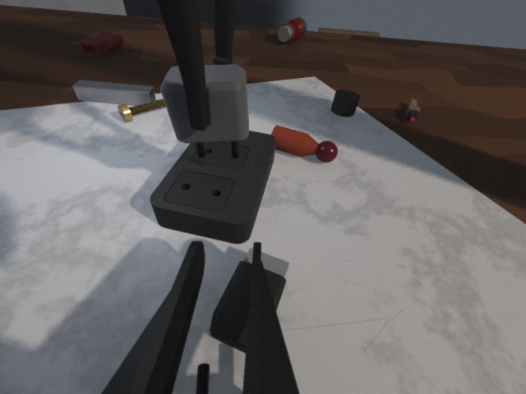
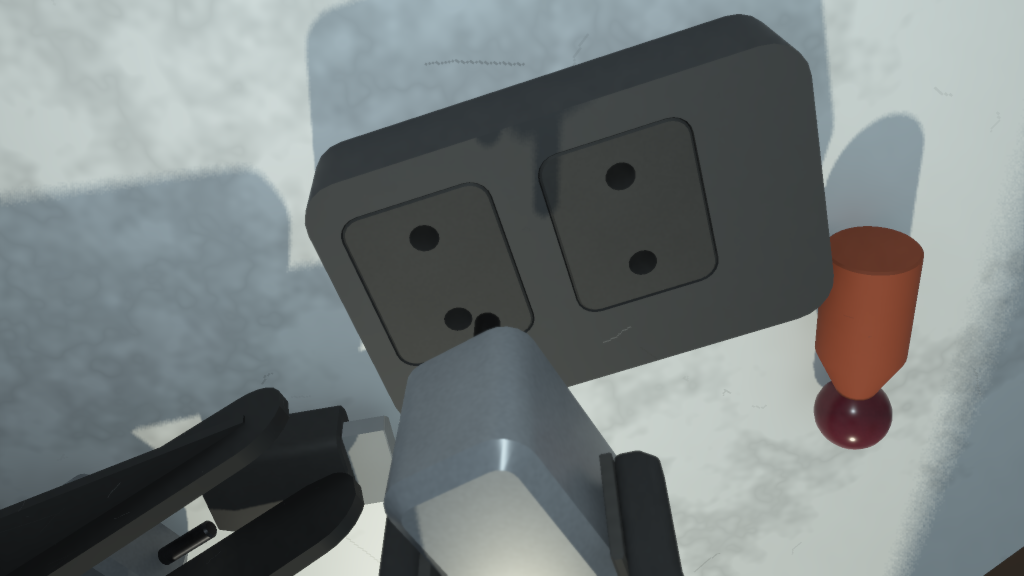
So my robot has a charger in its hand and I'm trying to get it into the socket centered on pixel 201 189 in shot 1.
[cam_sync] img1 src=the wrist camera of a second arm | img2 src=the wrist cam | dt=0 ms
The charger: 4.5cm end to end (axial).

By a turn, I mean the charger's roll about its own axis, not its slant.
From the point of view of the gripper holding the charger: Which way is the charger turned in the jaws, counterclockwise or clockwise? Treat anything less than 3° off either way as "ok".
counterclockwise

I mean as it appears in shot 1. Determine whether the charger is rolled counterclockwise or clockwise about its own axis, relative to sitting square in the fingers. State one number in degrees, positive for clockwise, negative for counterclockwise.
-15

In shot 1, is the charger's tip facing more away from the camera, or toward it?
away

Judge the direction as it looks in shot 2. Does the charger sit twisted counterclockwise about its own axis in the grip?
yes
